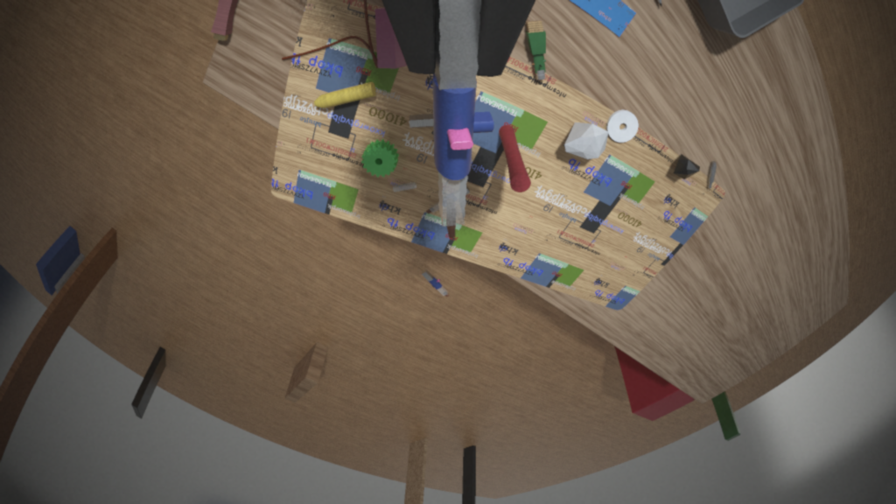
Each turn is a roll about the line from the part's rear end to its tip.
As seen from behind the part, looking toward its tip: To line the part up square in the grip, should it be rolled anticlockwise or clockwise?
Clockwise
